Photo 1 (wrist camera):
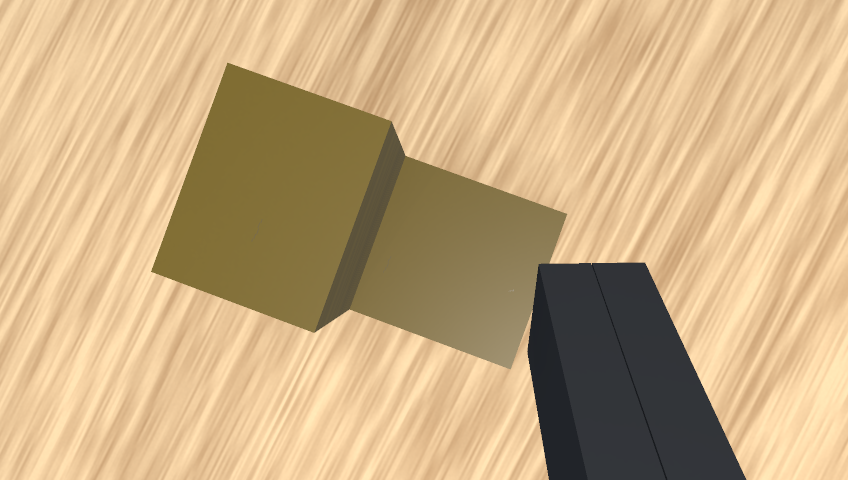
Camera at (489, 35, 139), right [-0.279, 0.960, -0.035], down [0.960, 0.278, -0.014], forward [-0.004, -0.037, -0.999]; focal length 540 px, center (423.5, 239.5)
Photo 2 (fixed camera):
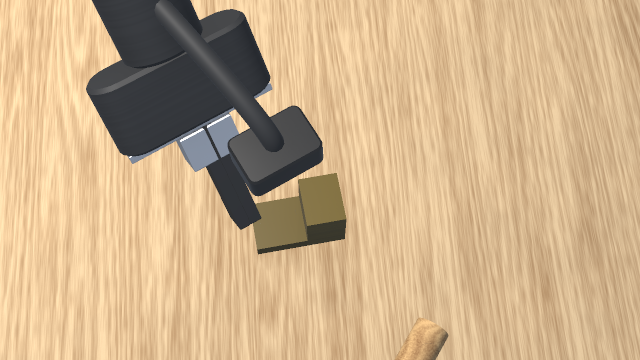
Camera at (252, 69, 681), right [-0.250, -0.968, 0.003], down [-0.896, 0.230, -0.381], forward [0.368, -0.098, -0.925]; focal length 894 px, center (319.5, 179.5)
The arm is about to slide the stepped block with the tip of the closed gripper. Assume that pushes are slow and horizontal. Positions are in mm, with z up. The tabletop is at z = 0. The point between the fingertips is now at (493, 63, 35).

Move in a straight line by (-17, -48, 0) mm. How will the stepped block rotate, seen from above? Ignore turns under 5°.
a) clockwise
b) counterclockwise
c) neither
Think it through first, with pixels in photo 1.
The push goes from (580, 305) to (366, 150).
In photo 1, it goes mostly left.
The center of mass is at (348, 222). Projected to the push's height, it's at (334, 218).
The push's line passes above the center of mass.
Pushing left, above the center of mass, turns it counterclockwise.
Answer: b

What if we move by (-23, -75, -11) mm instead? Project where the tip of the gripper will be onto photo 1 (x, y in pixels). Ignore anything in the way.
(261, 99)

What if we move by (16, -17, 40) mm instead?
(484, 433)

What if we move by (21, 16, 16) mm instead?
(667, 469)

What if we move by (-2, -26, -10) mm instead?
(454, 255)

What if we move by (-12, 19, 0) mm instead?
(695, 273)

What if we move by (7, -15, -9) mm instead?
(490, 312)

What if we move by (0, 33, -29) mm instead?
(682, 331)

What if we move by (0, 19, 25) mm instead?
(754, 362)
